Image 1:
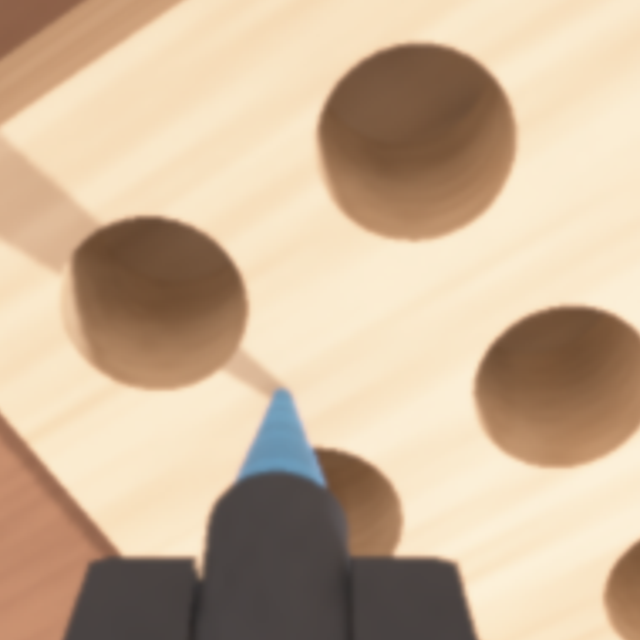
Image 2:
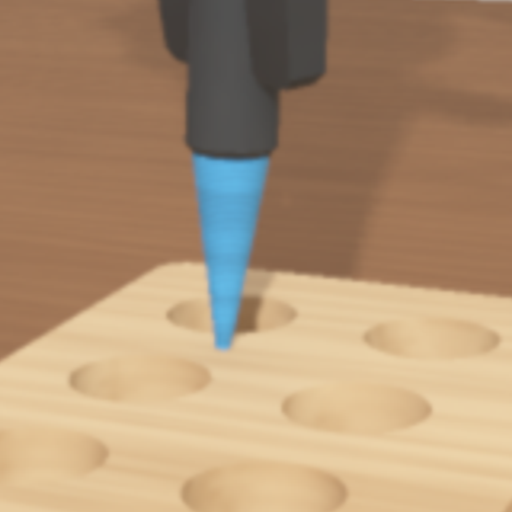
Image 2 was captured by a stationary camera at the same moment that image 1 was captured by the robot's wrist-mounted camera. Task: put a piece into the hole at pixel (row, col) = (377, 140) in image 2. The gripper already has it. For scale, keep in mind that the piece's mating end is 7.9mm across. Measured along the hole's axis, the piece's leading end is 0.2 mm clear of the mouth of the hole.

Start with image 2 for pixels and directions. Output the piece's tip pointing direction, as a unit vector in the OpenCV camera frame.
[-0.04, 0.98, 0.18]
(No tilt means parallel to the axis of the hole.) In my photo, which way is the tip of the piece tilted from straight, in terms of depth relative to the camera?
Toward the camera
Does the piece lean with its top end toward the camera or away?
away
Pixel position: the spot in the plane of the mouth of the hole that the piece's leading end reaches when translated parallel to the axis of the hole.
(222,349)
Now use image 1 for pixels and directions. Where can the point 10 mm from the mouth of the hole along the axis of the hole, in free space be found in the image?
(316,593)
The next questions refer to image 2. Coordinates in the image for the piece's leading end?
(222,347)
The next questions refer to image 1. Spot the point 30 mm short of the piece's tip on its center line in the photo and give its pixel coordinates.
(274,606)
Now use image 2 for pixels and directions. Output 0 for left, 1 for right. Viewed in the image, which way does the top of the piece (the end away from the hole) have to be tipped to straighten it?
0
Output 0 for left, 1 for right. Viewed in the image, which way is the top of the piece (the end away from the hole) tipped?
1
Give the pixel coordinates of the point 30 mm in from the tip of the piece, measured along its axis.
(234,56)
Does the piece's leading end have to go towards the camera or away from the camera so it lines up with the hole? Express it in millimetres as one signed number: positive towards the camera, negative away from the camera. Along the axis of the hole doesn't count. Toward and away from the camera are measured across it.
8
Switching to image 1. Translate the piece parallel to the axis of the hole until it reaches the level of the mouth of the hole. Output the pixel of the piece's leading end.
(282,396)
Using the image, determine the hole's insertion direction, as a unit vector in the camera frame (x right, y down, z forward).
[0.00, -0.60, 0.80]
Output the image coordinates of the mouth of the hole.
(317,522)
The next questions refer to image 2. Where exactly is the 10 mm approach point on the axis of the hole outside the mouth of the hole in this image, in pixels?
(138,279)
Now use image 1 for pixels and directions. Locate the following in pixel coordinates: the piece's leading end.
(282,397)
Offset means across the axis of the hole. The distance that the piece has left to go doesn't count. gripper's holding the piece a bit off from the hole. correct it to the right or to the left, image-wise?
to the right
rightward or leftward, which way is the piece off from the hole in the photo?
leftward
